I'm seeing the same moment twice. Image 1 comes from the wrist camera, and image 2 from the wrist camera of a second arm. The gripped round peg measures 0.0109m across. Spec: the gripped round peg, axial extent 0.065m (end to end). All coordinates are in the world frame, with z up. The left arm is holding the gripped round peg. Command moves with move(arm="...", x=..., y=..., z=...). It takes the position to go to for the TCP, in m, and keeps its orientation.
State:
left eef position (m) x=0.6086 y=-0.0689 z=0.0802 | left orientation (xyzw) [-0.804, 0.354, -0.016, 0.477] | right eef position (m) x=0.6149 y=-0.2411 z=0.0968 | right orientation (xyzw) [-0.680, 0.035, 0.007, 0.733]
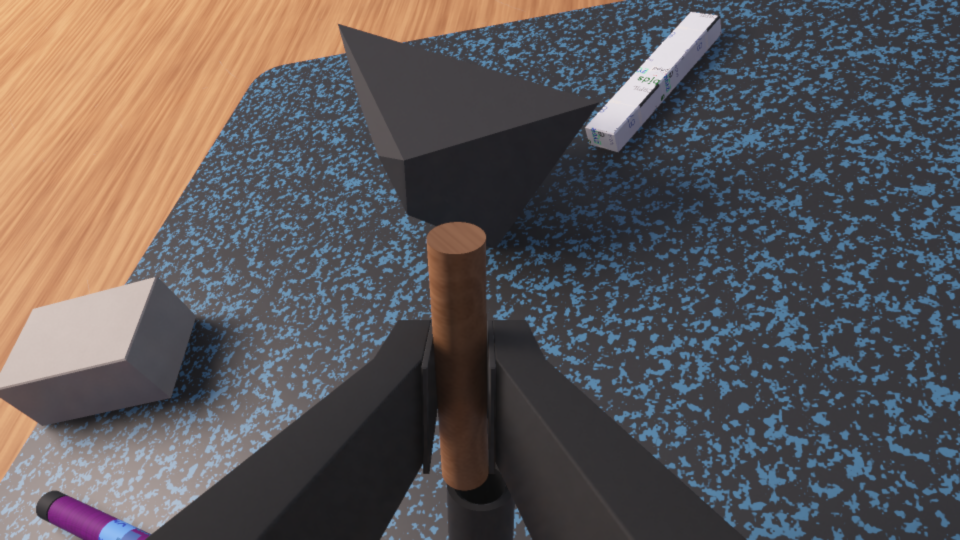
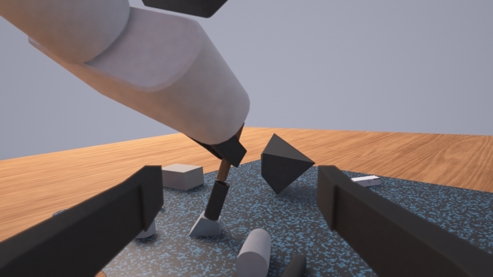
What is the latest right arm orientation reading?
[-0.680, 0.035, 0.007, 0.733]
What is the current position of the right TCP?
x=0.6149 y=-0.2411 z=0.0968
